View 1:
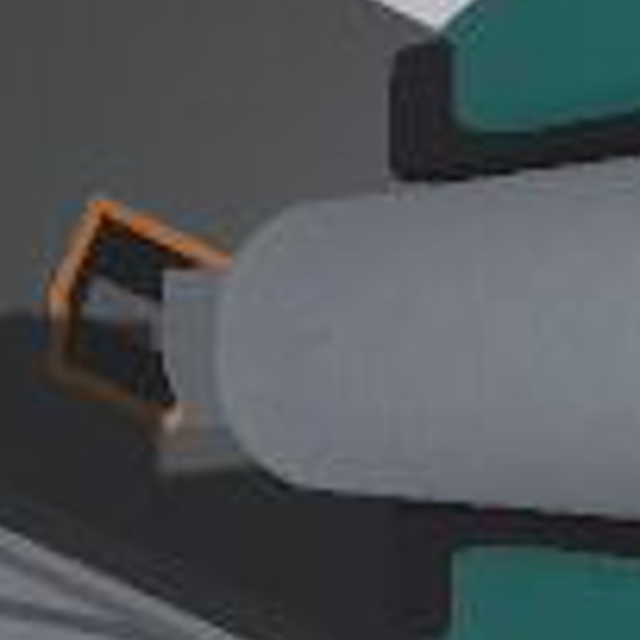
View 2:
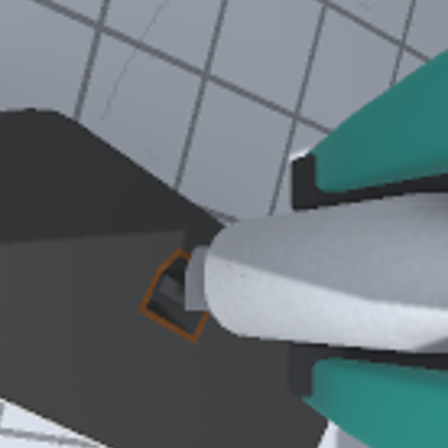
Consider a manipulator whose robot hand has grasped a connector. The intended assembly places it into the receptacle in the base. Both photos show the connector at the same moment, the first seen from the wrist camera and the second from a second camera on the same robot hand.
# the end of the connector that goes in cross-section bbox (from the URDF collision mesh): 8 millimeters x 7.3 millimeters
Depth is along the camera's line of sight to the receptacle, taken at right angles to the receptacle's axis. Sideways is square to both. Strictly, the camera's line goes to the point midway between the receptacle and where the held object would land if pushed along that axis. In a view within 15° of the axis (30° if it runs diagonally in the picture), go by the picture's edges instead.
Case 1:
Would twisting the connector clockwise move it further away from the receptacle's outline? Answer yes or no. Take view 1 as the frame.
No

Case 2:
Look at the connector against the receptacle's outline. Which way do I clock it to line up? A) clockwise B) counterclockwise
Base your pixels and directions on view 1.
A

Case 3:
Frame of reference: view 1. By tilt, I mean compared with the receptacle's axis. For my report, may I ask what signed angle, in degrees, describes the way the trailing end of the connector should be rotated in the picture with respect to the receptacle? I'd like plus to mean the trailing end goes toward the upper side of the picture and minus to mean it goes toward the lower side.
+12°

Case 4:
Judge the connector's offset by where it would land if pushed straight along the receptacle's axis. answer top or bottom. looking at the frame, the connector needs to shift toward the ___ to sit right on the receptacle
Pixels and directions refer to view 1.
top

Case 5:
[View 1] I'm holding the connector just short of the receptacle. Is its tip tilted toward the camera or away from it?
Toward the camera.

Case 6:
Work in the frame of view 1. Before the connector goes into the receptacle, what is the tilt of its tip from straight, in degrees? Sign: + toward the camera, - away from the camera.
+6°

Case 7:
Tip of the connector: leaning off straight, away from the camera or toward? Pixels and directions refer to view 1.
Toward
